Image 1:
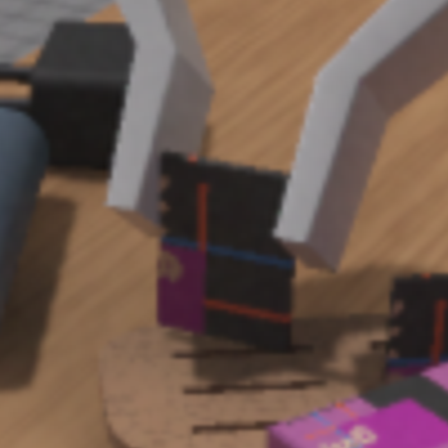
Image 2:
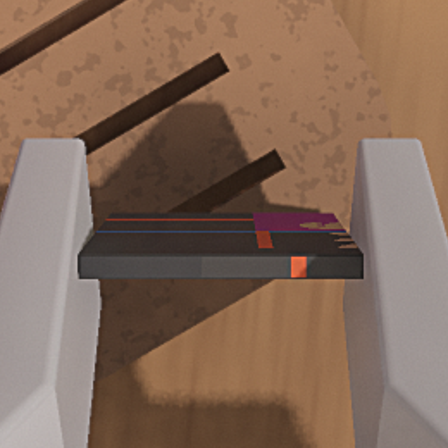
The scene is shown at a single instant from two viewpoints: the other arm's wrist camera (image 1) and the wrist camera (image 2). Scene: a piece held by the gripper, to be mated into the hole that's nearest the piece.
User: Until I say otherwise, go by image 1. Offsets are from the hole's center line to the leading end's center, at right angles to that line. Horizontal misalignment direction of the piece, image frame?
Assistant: left
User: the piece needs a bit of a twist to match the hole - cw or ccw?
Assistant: ccw
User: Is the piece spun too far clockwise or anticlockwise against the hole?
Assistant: clockwise
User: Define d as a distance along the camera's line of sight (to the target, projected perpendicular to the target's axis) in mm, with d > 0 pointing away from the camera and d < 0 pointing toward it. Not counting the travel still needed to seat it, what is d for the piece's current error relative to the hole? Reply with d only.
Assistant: 2
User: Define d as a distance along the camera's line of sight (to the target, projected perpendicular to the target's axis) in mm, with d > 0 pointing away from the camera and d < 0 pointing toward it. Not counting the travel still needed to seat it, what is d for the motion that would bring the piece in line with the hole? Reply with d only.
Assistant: -2
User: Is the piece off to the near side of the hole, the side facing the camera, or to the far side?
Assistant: far
